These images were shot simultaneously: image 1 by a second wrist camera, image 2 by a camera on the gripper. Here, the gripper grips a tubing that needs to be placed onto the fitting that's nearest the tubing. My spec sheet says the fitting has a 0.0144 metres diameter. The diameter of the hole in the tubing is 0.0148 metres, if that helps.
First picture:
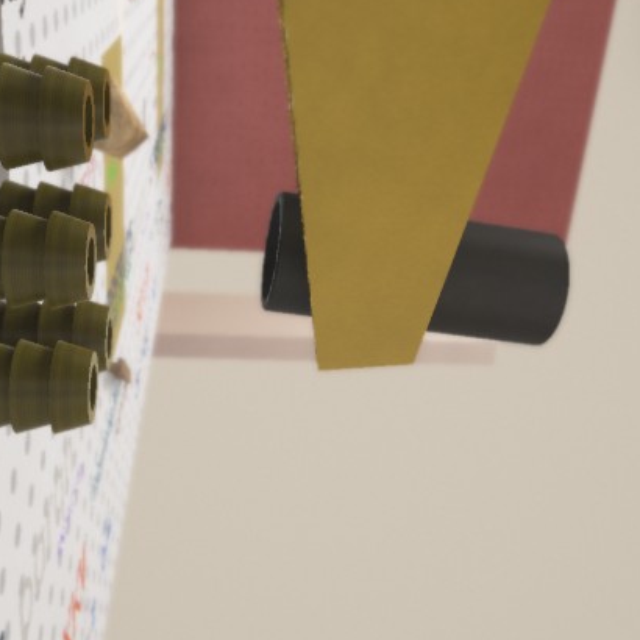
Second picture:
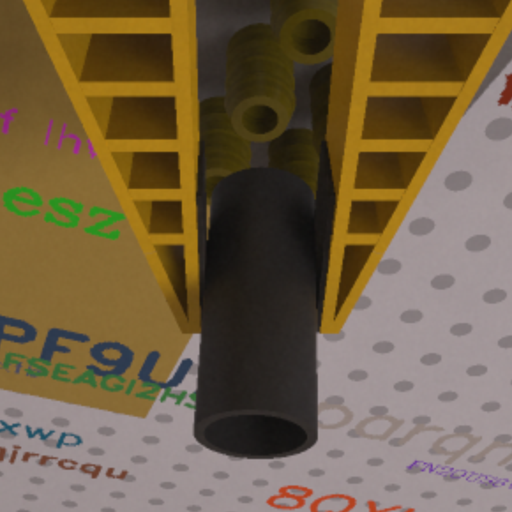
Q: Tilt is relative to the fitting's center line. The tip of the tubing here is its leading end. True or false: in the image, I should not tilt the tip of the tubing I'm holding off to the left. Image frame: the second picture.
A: False

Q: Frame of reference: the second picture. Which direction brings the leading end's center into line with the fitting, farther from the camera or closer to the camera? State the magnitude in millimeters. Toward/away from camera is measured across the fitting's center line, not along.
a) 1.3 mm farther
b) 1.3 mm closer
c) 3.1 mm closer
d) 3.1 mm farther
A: d

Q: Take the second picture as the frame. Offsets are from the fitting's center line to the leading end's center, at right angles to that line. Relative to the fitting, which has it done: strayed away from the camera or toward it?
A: toward

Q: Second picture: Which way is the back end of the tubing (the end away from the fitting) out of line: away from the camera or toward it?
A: Away from the camera

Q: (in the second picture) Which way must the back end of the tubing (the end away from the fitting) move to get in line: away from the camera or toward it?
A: Toward it
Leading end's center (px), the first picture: [270, 250]
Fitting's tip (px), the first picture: [91, 261]
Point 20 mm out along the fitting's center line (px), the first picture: [228, 266]
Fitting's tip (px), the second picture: [259, 119]
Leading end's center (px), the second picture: [262, 201]
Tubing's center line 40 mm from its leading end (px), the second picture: [256, 413]
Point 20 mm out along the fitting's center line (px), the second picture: [260, 189]
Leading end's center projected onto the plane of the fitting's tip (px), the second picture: [262, 106]
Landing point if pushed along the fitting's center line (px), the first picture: [89, 243]
